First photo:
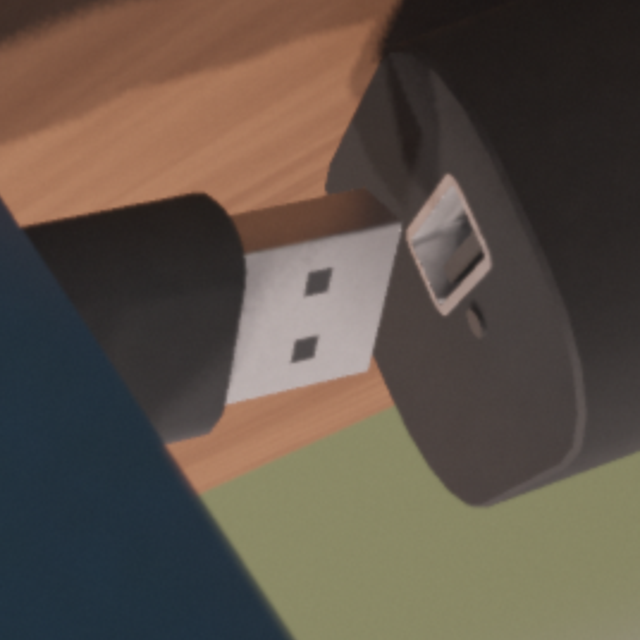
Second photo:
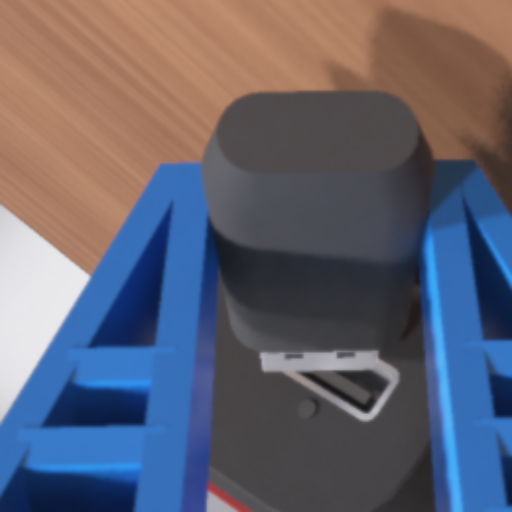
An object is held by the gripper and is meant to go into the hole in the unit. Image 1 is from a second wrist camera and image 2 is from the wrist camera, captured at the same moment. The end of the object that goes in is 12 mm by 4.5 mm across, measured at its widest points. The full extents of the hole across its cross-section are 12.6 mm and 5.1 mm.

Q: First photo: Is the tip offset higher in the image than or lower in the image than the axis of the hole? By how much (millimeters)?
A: Lower, 0.2 mm

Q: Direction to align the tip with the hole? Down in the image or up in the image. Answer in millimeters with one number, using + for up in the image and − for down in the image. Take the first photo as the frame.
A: 0.2

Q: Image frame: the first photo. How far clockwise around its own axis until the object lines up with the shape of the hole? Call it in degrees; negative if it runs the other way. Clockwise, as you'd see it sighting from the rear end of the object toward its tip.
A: 36

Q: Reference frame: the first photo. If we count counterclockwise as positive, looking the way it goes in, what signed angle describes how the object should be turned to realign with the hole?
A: -36°

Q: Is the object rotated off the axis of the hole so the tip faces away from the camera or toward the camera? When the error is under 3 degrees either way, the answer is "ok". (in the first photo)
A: Away

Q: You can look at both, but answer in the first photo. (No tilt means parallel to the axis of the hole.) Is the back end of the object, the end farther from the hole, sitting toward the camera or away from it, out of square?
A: Toward the camera

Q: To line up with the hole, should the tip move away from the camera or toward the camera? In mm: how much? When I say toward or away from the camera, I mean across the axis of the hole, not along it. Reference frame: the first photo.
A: Away, 0.1 mm

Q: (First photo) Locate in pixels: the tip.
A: [368, 280]

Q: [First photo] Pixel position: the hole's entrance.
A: [446, 248]

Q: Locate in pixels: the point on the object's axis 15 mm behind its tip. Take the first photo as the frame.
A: [165, 325]

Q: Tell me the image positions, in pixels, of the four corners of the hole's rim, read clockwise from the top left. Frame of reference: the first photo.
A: [453, 182], [487, 256], [440, 306], [410, 240]

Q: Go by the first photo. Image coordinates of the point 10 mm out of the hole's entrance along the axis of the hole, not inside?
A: [303, 300]

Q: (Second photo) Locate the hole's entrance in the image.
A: [336, 369]

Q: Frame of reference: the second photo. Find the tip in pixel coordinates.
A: [320, 350]

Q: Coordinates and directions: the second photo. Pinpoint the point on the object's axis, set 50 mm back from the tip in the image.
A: [318, 150]

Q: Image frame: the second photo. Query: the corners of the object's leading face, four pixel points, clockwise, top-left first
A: [263, 330], [375, 328], [377, 370], [262, 372]

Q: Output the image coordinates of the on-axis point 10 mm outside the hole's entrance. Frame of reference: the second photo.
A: [308, 331]

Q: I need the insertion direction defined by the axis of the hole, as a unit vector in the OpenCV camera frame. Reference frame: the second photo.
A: [0.26, 0.56, 0.78]

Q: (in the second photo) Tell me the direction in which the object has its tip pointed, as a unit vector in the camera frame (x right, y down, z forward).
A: [-0.03, 0.47, 0.88]

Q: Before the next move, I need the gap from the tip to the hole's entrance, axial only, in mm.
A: 5.6 mm

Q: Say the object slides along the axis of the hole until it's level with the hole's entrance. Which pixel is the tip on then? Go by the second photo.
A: [335, 370]

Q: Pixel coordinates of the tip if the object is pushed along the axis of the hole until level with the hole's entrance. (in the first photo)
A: [448, 250]

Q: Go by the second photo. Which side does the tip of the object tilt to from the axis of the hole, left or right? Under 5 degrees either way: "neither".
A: Left

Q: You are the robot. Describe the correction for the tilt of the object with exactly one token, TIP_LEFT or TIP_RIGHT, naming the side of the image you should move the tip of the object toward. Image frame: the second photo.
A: TIP_RIGHT
